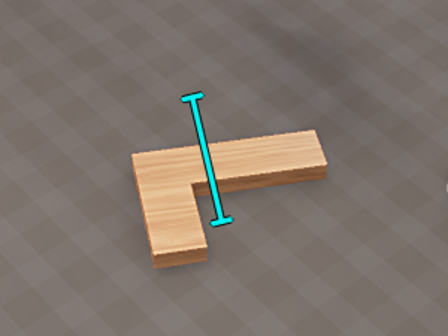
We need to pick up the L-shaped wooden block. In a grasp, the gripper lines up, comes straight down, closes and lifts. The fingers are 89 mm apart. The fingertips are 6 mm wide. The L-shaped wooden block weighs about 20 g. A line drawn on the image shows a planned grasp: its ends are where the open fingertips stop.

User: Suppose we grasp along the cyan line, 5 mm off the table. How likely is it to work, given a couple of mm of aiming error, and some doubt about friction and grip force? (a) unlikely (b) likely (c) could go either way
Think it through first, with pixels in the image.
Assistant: Open fingertips: (192, 97) and (221, 221)
Way in: clear.
The fingers overlap it by 5 mm from their tips.
Width at the pads: 24 mm
Once gripped, the pads press on it head-on.
Weight: about 20 g
Center of mass: (212, 183), 11 mm horizontally from the middle of where it's gripped
The pads can hold that.
Answer: b
